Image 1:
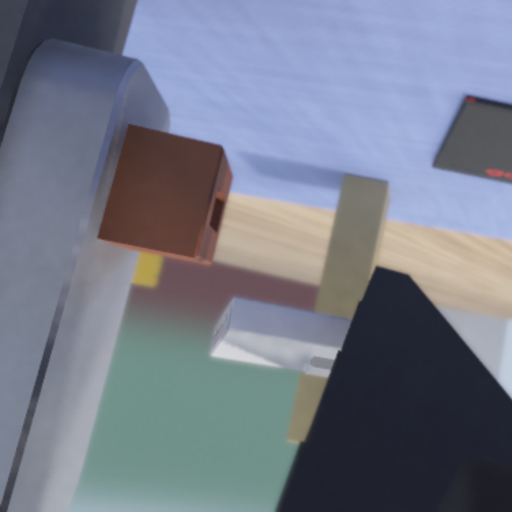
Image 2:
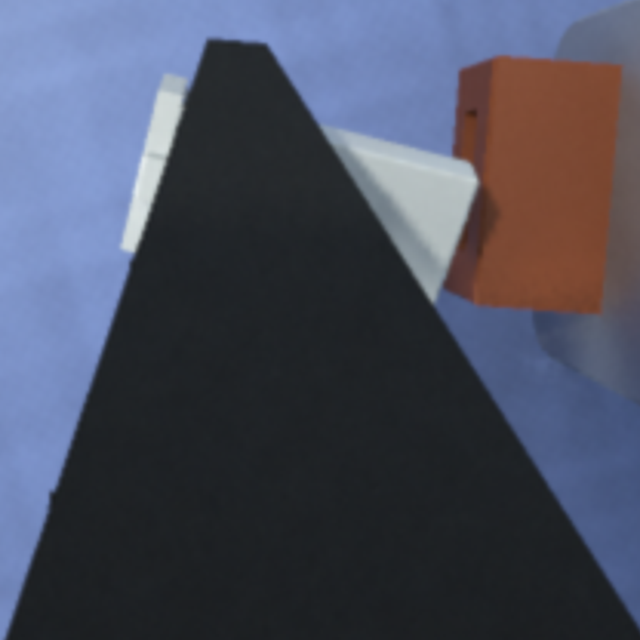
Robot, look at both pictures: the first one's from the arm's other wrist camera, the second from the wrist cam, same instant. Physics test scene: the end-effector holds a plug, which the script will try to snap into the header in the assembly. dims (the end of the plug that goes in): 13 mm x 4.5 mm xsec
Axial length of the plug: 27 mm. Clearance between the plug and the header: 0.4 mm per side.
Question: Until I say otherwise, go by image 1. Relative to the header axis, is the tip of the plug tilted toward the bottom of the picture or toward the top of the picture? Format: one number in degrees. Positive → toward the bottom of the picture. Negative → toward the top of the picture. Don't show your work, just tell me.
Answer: 0
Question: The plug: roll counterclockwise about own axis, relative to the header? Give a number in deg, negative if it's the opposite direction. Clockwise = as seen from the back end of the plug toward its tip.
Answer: -21
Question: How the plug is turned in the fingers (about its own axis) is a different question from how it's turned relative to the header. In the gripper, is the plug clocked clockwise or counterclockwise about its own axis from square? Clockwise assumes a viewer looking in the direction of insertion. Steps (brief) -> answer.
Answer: Across its tip, its midline runs from (216, 344) to (223, 311)
Square in the fingers, that would run from (218, 339) to (221, 315)
So it's rolled about 29° counterclockwise
So: Counterclockwise
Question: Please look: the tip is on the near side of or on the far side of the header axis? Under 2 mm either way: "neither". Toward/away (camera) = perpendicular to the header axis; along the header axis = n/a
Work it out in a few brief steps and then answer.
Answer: Image 1: tip at (220, 327), header at (217, 211)
Image 2: tip at (452, 240), header at (465, 179)
Let g be the gap along the axis, d the offset away from image 1's camera, and s the offset downward in image 1
s ≈ 15.2 mm
In image 1 it looks 3.7 mm out along the axis: 1.0 g + 0.09 d - 0.01 s = 3.7
In image 2 it looks 5.2 mm across the axis (down is positive): -1.0 d - 0.03 s = 5.2
Solving: g = 4.4 mm, d = -5.7 mm
So: Near side
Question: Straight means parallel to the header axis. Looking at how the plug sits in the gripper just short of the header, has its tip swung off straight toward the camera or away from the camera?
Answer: Its tip has swung 10° toward the camera.
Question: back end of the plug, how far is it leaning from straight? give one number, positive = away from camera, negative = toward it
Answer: +10°
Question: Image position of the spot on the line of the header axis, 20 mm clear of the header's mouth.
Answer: (356, 240)
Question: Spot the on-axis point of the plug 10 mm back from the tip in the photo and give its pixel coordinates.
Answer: (294, 340)
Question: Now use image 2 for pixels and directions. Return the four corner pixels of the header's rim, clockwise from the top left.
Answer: (465, 111), (477, 108), (466, 251), (454, 247)
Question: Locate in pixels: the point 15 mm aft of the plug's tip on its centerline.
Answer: (282, 197)
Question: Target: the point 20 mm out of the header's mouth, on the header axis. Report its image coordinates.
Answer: (262, 164)
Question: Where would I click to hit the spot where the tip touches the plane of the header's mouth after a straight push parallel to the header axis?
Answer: (502, 243)
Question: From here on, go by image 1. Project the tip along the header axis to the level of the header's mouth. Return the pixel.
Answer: (186, 321)
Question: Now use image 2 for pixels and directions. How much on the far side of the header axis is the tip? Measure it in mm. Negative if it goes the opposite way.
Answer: -15.2
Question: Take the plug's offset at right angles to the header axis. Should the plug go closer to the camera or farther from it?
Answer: Farther
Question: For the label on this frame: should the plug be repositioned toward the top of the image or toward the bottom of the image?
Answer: Top
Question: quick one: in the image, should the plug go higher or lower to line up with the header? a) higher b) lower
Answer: a
